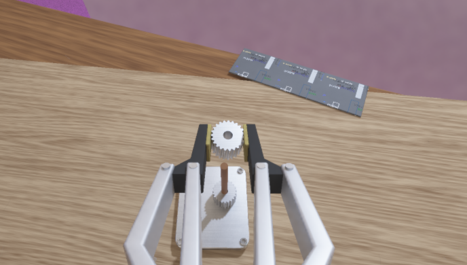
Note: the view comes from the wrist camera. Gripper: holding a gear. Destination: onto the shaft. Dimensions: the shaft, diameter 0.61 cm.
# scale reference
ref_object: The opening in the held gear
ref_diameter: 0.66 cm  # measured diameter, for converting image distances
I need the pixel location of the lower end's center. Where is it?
(226, 145)
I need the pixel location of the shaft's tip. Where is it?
(224, 166)
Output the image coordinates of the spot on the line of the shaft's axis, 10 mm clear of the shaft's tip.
(224, 160)
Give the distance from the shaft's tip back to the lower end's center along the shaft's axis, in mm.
28
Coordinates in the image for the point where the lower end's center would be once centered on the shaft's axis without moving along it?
(223, 148)
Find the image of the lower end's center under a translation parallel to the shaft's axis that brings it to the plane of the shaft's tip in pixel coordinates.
(226, 162)
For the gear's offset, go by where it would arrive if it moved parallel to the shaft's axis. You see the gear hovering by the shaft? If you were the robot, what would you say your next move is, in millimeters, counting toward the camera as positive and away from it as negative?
+3 mm
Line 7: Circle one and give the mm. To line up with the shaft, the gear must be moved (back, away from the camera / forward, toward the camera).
Forward, toward the camera, 3 mm
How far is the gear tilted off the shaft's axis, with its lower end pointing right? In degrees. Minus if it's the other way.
-4
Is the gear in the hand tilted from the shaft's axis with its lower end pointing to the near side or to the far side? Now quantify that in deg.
4 deg to the far side
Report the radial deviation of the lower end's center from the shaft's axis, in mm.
3
